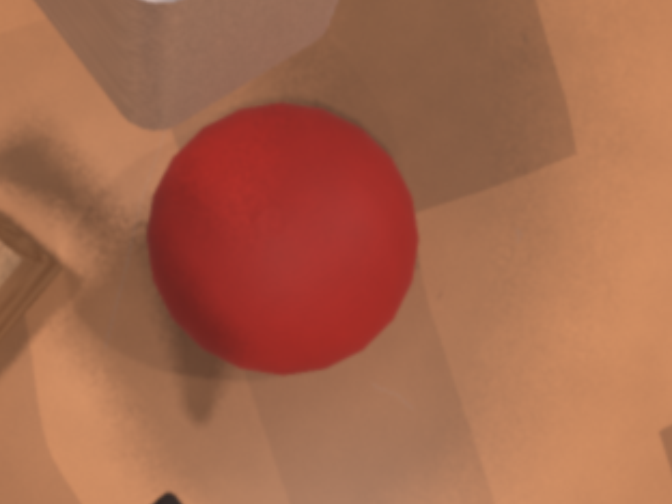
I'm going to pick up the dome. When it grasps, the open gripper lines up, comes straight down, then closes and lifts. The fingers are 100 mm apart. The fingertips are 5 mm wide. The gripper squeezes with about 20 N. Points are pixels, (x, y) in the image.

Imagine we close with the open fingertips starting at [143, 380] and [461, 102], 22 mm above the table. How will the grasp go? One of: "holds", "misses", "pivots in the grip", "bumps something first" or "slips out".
slips out
